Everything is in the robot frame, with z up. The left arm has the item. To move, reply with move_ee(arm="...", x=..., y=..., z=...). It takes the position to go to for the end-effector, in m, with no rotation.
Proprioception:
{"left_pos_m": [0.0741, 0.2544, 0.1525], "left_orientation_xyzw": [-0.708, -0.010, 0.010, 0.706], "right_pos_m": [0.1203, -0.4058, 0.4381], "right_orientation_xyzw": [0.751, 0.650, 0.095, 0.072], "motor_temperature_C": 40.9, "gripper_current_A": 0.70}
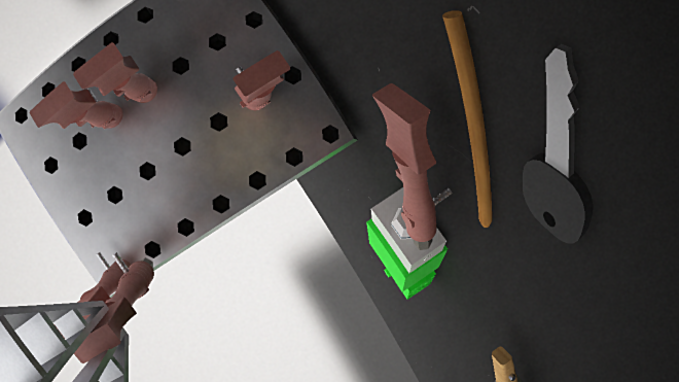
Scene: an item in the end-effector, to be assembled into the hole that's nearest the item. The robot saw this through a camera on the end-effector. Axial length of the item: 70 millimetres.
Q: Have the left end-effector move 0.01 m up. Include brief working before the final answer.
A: Now at [0.0741, 0.2544, 0.1525]
Move by [0.0000, 0.0000, 0.0100]
x: 0.0741 + 0.0000 = 0.0741
y: 0.2544 + 0.0000 = 0.2544
z: 0.1525 + 0.0100 = 0.1625
Answer: move_ee(arm="left", x=0.0741, y=0.2544, z=0.1625)
